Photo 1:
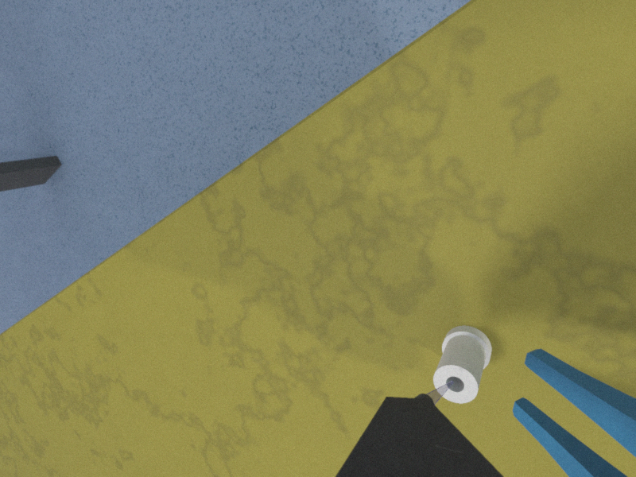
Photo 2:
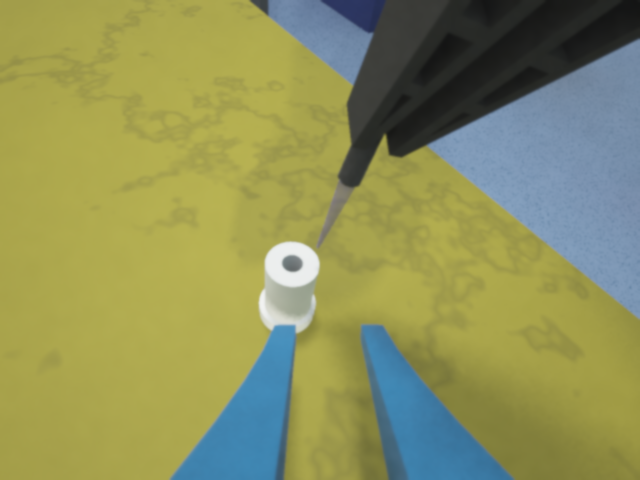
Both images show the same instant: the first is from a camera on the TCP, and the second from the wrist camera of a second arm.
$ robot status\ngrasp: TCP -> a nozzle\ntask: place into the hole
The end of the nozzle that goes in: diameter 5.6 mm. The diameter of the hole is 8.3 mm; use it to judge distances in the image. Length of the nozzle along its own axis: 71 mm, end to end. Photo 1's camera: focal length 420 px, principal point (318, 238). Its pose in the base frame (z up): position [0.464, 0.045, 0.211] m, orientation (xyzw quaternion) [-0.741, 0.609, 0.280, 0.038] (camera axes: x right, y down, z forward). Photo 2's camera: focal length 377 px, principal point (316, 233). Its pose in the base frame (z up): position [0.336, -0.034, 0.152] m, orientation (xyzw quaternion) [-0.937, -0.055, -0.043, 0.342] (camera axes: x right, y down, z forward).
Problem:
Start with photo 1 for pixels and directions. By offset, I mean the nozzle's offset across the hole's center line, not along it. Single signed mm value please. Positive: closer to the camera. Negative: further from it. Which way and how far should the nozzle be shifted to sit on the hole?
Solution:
-8.2

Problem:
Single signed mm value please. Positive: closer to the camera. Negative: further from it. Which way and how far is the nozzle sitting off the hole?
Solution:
8.2

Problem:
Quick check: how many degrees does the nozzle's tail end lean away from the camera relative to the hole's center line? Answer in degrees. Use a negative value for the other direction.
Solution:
-12
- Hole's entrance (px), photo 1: (455, 384)
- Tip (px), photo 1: (452, 381)
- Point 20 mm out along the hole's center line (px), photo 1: (446, 411)
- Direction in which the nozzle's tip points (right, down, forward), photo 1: [0.62, -0.02, 0.78]
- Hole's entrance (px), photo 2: (292, 263)
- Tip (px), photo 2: (317, 247)
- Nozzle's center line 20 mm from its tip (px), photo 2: (338, 202)
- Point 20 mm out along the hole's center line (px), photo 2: (296, 229)
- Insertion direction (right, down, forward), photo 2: [-0.12, 0.64, 0.76]
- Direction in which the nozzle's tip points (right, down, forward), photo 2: [-0.33, 0.75, 0.57]
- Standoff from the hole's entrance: 10.3 mm
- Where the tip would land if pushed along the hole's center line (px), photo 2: (314, 264)
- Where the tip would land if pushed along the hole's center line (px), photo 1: (456, 369)

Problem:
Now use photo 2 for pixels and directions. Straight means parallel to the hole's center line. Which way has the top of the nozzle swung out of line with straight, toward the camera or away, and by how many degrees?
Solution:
Away from the camera, 14°

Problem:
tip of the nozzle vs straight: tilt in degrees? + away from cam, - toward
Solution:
-14°
